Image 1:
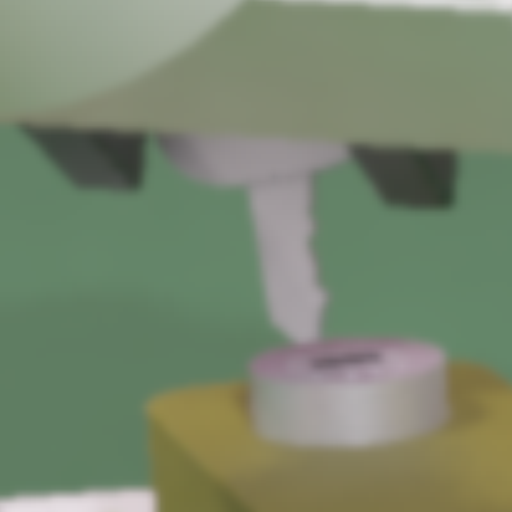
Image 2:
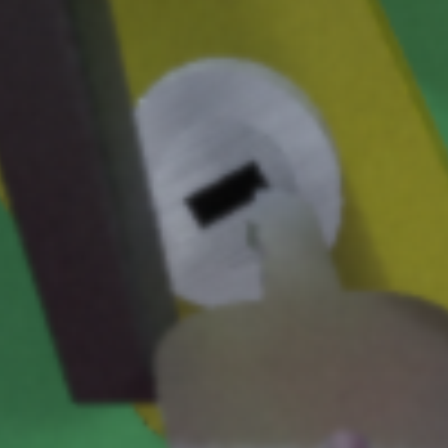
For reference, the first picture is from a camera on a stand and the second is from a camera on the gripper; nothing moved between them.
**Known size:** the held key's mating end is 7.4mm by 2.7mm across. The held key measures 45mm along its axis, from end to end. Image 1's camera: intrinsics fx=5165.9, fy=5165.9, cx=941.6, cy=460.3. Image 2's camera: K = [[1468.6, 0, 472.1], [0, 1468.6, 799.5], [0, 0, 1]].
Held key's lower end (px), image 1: x=310, y=342
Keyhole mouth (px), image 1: x=346, y=360
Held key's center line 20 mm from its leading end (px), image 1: x=280, y=164
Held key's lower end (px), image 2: x=269, y=204
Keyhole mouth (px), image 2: x=227, y=195
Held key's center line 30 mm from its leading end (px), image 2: x=325, y=393
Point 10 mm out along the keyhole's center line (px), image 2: x=220, y=220
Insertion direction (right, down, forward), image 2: [-0.07, -0.56, 0.82]
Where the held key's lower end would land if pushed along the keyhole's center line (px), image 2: x=270, y=199
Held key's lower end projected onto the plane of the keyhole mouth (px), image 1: x=312, y=360

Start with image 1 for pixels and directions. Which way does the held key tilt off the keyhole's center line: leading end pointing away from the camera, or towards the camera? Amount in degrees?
Towards, 18.2°

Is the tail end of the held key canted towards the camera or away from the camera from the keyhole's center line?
Away

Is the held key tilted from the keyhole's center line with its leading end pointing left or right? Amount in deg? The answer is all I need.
Right, 6.4°

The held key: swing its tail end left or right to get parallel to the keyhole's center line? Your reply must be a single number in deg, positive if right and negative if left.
+6.4

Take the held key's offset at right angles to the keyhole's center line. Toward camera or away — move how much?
1.2 mm toward the camera.

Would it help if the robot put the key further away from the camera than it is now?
No

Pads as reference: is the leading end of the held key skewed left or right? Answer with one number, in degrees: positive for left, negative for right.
-13.7

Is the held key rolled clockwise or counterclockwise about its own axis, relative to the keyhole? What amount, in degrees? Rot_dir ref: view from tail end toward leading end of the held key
Clockwise, 25.8°

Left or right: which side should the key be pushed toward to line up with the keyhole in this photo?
right

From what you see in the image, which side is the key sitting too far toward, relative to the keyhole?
The left
